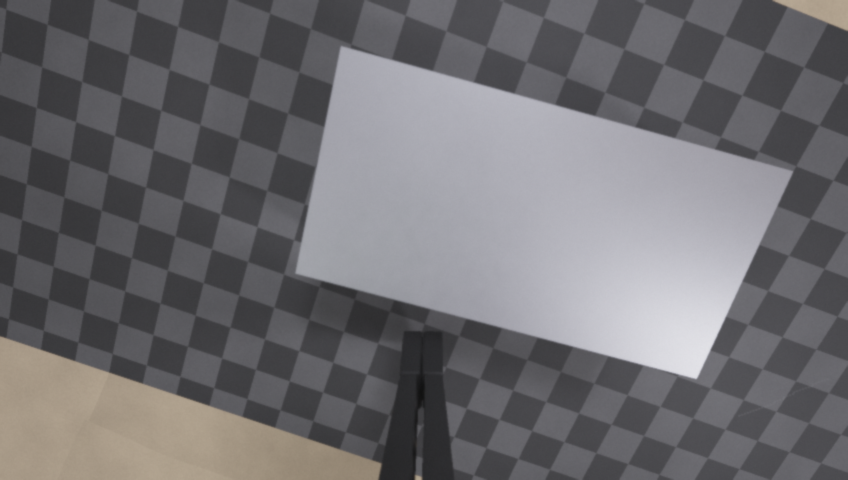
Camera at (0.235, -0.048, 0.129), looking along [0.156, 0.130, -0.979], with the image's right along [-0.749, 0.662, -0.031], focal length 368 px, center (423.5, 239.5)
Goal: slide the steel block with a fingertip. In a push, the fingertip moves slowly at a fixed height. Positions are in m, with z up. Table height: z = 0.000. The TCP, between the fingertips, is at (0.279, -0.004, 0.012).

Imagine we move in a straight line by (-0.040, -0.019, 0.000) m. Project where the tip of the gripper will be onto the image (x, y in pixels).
(476, 233)

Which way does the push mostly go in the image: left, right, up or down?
up

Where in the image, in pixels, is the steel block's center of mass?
(516, 214)

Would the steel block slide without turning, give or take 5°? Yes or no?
No

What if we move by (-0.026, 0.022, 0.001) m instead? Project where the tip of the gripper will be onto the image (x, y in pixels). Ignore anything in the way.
(525, 351)

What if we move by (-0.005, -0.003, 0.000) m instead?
(429, 334)

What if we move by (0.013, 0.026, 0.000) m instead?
(444, 420)

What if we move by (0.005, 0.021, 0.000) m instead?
(451, 400)

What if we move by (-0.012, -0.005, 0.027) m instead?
(441, 360)
